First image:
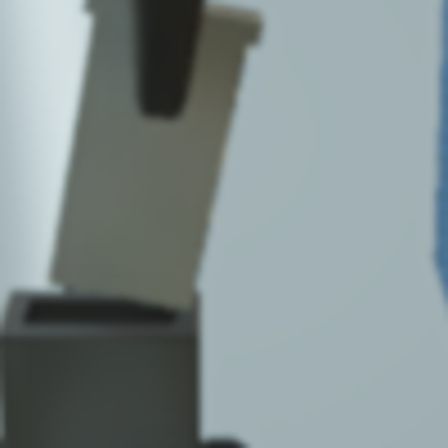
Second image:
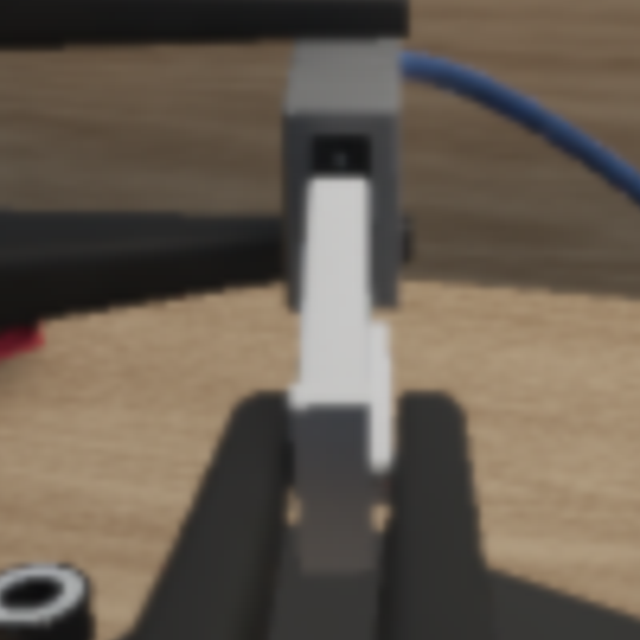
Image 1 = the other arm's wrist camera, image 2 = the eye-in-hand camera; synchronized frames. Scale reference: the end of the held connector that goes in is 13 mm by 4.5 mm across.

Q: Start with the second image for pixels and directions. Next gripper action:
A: Swing the held connector's back end 11° to the near side, pivoting on its tip. Shift the held connector 1.8 mm to the near side. Then push it straight in.
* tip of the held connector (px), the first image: (119, 287)
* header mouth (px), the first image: (100, 311)
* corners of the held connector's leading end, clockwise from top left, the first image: (50, 263), (191, 288), (191, 311), (43, 286)
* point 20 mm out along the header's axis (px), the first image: (93, 97)
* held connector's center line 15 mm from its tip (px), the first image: (150, 129)
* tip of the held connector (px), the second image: (340, 246)
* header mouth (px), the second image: (341, 213)
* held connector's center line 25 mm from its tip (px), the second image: (334, 476)
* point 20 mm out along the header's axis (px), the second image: (331, 332)
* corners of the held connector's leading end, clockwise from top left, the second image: (308, 178), (366, 177), (370, 310), (314, 312)
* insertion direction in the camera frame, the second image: [-0.05, -0.24, 0.97]
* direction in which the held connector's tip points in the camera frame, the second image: [-0.07, -0.43, 0.90]
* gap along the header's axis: 2.4 mm
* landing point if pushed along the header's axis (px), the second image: (341, 233)
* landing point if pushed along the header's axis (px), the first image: (120, 311)

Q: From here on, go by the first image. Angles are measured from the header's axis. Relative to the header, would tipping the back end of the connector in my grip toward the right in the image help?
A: No

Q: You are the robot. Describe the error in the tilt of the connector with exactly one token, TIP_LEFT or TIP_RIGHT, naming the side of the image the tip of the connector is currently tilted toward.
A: TIP_LEFT
